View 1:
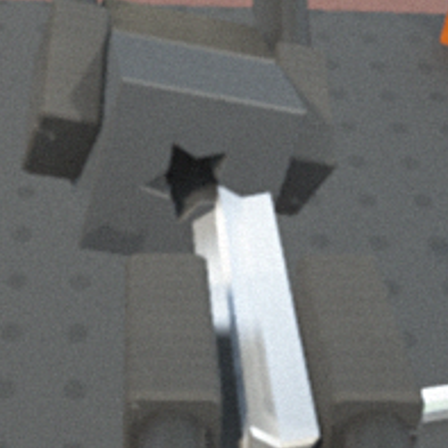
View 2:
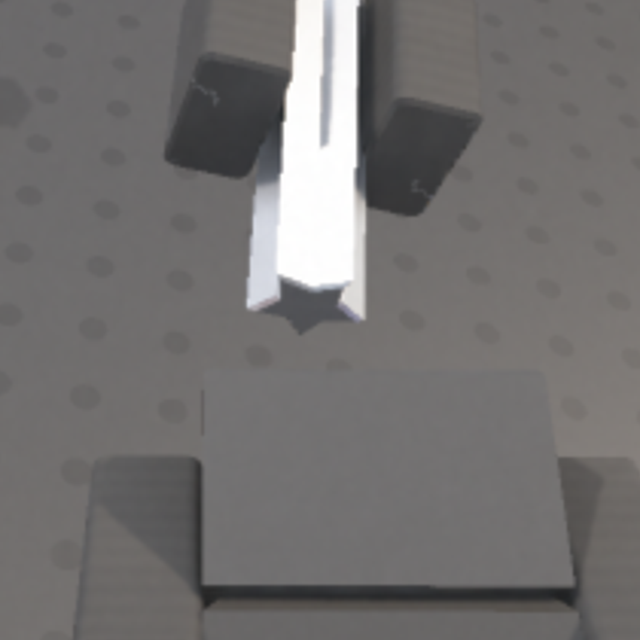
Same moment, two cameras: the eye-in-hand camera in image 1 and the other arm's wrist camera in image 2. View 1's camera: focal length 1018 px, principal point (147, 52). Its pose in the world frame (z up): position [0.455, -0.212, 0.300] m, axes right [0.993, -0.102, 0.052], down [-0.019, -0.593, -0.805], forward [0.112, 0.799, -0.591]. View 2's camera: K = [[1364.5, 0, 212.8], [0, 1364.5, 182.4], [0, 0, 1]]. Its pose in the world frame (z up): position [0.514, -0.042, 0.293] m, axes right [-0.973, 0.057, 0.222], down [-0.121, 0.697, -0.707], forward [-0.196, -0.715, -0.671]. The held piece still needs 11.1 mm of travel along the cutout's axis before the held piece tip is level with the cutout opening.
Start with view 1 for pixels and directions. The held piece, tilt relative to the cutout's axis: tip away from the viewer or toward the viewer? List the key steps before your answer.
Tip at (235, 216)
30 mm back along its center line: (261, 387)
If it were straight, that would be at (291, 369)
The difference has a component of 9.3 px away from the viewer
At about 7.59 px/mm, that's 9.3 / 7.59 = 1.2 mm
Its back end leans asin(1.2 / 30) = 2° that way, so its tip points toward the viewer
=> Toward
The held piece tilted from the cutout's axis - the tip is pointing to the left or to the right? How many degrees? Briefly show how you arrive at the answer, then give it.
Tip at (235, 216)
30 mm back along its center line: (261, 387)
If it were straight, that would be at (291, 369)
The difference has a component of 34.4 px to the left
At about 9.72 px/mm, that's 34.4 / 9.72 = 3.5 mm
Its back end leans asin(3.5 / 30) = 7° that way, so its tip points to the right
=> 7 degrees right
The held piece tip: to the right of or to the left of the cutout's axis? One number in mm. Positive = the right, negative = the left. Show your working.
Tip at (235, 216), cutout at (190, 181)
Gap along the axis ≈ 11.1 mm
Pushed straight in, it lands at (220, 174)
Its miss has a component of 31.1 px to the right
Scale that way ≈ 7.16 px/mm
Offset = 31.1 / 7.16 = 4.3 mm
=> 4.3
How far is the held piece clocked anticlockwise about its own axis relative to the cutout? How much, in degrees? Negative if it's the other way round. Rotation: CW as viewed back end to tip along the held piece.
3
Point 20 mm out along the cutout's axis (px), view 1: (215, 262)
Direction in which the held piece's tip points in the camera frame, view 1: [-0.01, -0.45, 0.89]
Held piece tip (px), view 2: (307, 307)
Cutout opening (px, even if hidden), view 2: (356, 433)
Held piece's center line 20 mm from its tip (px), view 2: (314, 134)
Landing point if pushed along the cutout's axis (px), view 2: (312, 424)
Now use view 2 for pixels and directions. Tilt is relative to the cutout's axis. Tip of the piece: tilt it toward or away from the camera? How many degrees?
Away, 6°
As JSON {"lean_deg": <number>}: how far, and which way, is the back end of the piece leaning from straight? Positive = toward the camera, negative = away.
{"lean_deg": -6}
